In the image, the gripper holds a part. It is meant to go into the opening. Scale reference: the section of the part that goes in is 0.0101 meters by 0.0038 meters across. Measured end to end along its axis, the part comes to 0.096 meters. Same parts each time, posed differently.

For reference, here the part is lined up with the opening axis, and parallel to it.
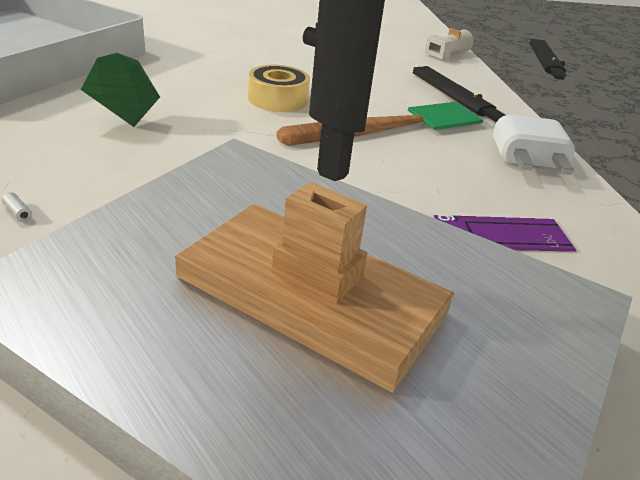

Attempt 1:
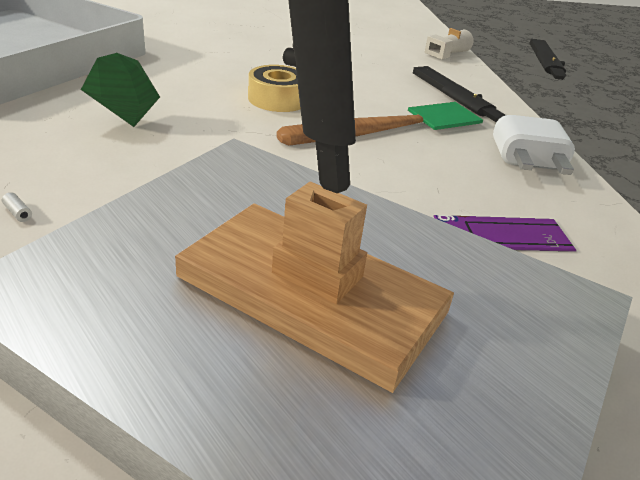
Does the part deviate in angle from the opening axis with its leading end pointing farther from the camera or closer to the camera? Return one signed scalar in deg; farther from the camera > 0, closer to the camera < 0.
3
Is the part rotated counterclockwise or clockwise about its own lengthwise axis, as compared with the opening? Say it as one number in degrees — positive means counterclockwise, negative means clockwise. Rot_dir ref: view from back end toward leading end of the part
-6
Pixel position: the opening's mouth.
(326, 201)
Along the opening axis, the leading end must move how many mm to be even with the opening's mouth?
5.1 mm

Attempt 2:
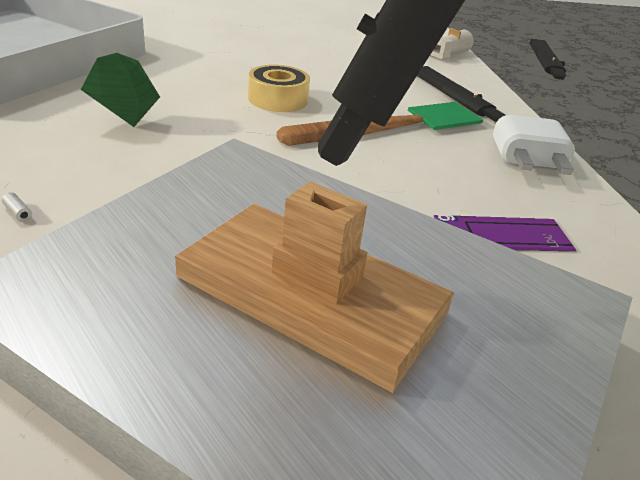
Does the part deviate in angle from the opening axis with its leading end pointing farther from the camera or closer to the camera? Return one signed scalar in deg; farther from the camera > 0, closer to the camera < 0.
-6
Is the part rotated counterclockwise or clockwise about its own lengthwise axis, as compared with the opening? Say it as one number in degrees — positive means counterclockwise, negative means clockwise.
24
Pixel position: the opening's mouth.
(326, 201)
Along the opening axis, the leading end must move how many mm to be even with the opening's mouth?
11.5 mm

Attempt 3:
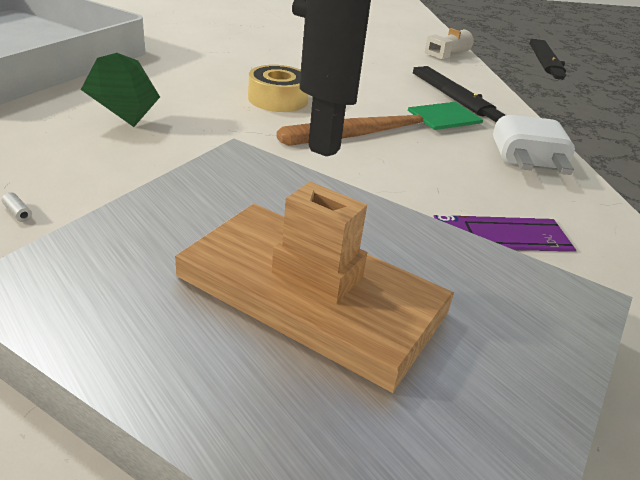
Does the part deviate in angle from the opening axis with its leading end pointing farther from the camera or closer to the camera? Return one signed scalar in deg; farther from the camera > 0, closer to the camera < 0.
0
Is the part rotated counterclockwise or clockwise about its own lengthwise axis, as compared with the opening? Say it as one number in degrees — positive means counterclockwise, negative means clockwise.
2
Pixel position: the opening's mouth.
(326, 201)
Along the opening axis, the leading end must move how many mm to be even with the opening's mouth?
15.2 mm

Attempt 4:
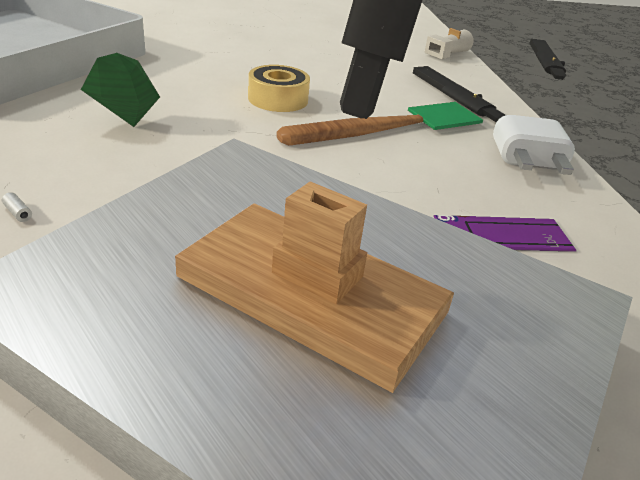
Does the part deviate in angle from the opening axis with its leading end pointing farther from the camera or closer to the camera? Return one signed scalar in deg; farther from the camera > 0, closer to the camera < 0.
-14
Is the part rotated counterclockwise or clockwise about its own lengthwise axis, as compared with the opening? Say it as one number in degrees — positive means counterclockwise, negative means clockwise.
15
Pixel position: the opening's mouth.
(326, 201)
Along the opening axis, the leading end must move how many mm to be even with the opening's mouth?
27.0 mm

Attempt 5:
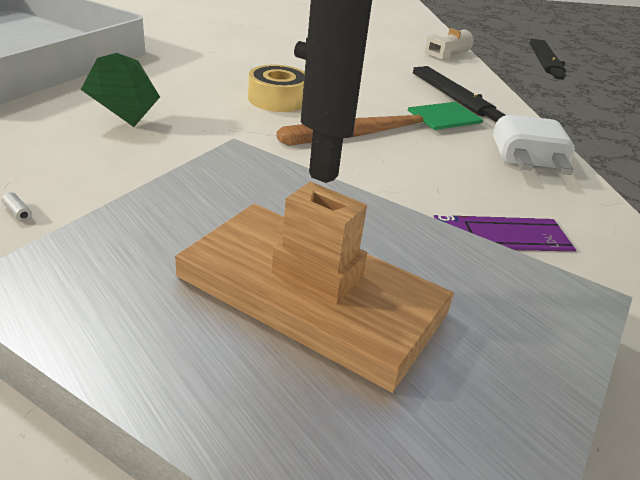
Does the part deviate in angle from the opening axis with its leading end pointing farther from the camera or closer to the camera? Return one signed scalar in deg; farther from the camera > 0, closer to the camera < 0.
0
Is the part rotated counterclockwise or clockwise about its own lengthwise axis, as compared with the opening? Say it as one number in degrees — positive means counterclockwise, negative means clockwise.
3
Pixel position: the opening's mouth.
(326, 201)
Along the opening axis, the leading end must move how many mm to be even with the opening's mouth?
1.5 mm

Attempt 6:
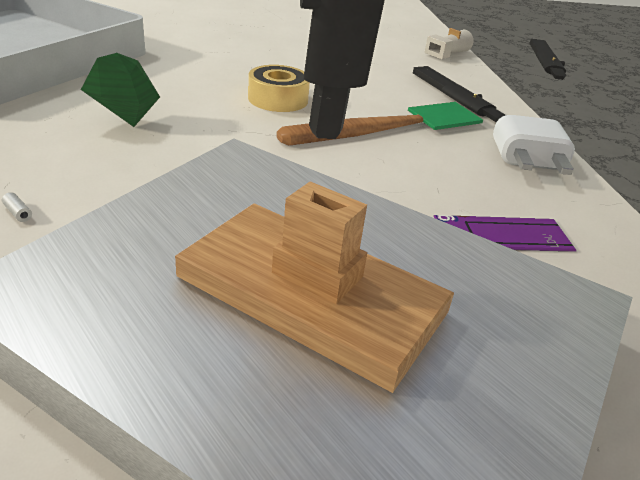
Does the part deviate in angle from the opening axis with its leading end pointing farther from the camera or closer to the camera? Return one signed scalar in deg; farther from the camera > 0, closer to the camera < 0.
6
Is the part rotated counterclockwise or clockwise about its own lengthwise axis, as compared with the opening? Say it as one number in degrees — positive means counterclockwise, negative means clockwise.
40
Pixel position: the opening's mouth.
(326, 201)
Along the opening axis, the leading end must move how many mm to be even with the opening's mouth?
19.2 mm

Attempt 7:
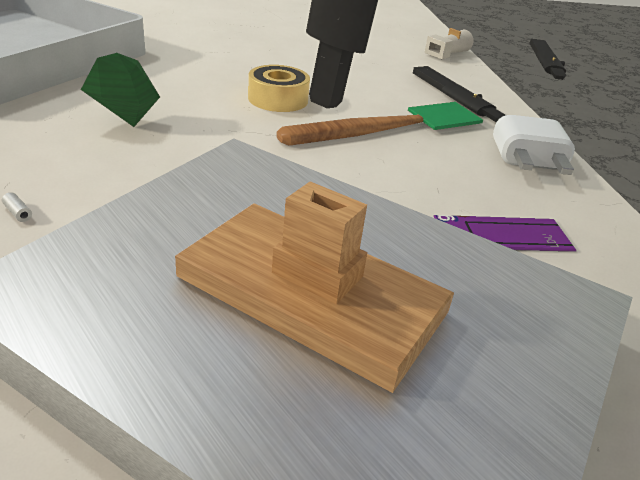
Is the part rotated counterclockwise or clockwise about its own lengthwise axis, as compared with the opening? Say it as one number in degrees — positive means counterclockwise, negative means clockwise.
2
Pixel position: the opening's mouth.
(326, 201)
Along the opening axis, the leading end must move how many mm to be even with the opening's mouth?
29.4 mm
